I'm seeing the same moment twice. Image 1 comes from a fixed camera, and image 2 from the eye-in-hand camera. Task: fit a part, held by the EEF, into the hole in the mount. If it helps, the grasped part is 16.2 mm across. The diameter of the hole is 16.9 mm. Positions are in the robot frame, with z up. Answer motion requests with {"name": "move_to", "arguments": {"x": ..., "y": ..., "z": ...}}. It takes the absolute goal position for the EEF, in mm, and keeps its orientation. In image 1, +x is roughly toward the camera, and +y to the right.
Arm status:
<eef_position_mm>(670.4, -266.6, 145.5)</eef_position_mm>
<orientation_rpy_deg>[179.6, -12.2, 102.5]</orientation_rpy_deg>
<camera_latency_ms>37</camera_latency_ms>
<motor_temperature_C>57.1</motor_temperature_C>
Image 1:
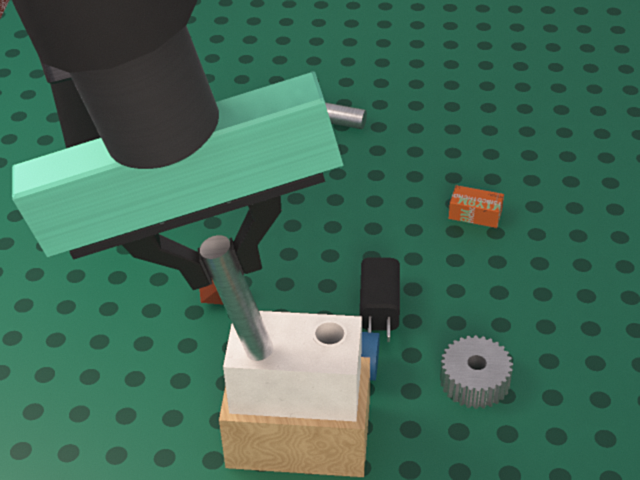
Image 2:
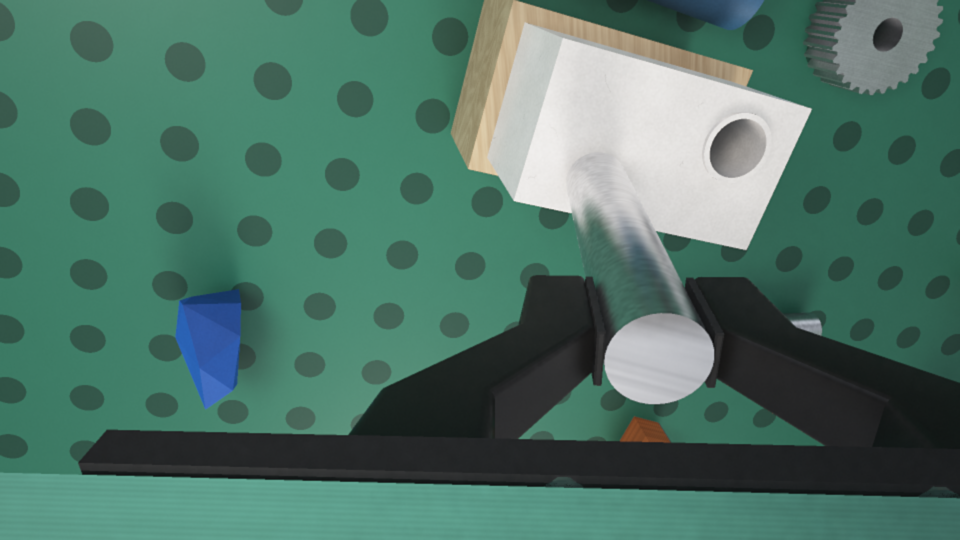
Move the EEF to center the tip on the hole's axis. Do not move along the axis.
{"name": "move_to", "arguments": {"x": 655.7, "y": -227.2, "z": 145.5}}

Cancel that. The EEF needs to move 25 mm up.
{"name": "move_to", "arguments": {"x": 670.4, "y": -266.6, "z": 170.5}}
